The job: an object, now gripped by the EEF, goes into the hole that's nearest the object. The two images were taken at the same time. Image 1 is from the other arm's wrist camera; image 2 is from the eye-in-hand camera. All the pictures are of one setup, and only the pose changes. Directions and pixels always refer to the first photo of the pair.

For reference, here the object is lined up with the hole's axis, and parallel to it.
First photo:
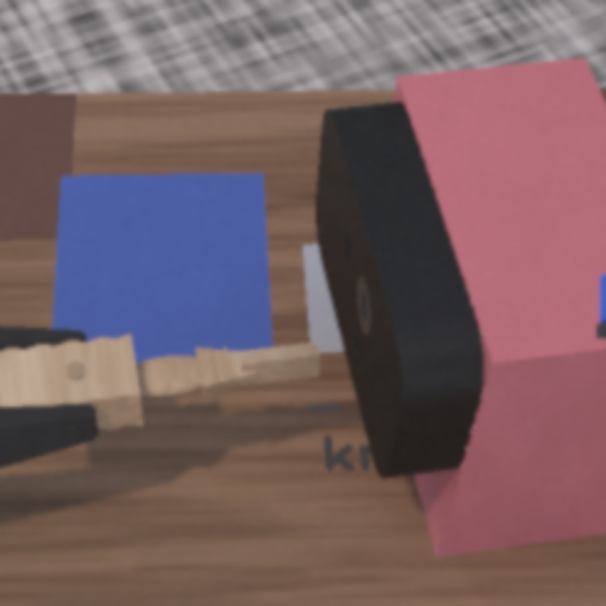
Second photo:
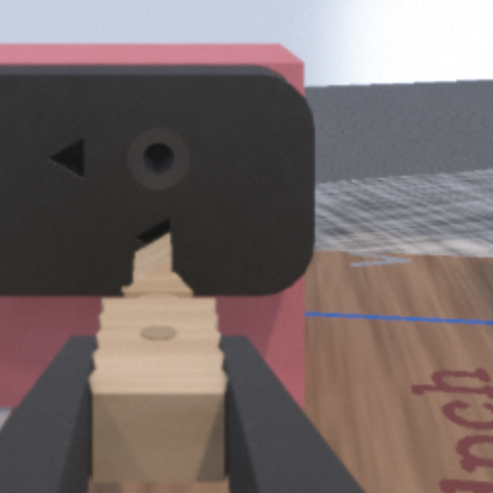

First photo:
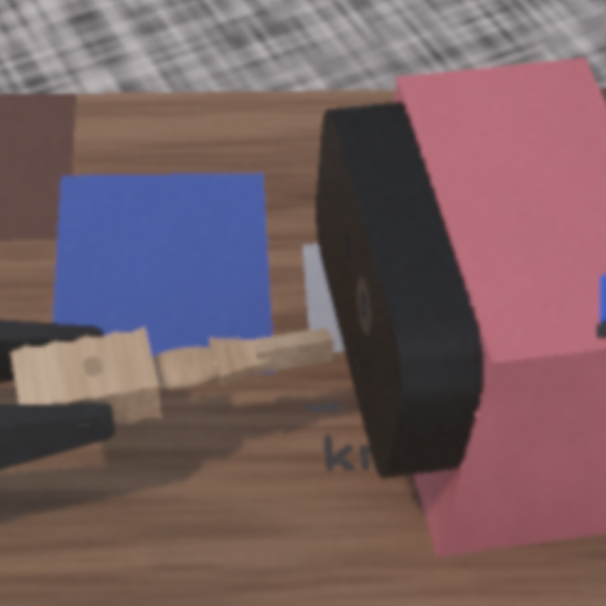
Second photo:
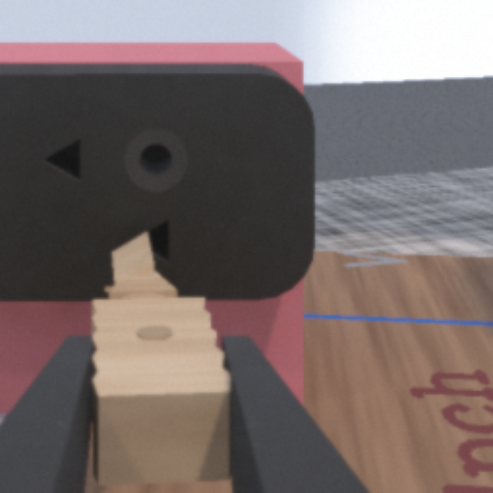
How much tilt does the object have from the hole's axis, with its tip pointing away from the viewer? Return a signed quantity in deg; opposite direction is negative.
2
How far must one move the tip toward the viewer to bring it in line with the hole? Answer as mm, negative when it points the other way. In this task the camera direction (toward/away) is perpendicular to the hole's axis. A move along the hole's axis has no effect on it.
2.5
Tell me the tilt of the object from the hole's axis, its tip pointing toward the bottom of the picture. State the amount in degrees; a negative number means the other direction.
-3
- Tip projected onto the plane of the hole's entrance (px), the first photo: [353, 339]
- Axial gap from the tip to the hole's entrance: 4.9 mm

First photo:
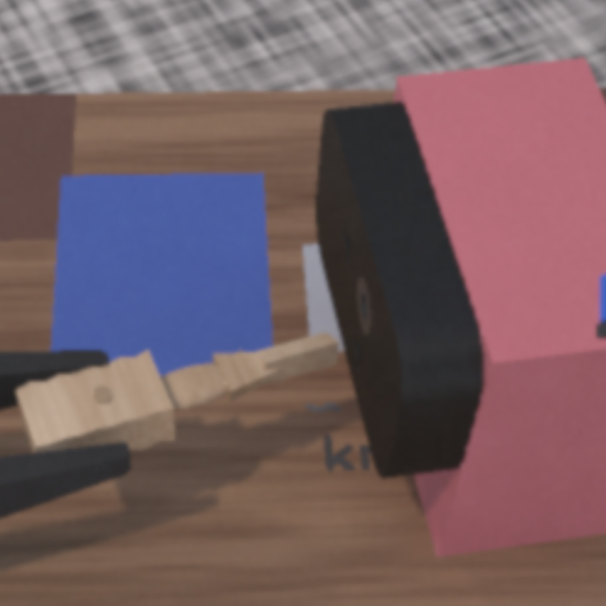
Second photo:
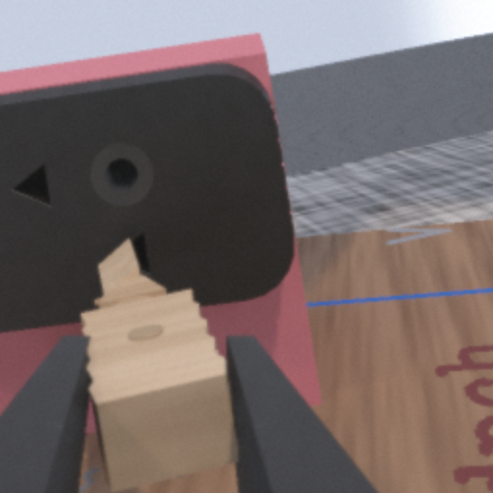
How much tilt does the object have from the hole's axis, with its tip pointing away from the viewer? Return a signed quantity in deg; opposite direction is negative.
7
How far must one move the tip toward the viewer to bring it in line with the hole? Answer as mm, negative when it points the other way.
0.4
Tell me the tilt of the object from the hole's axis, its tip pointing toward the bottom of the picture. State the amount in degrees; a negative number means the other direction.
-9
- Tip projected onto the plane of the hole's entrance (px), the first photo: [356, 343]
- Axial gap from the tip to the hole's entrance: 4.6 mm
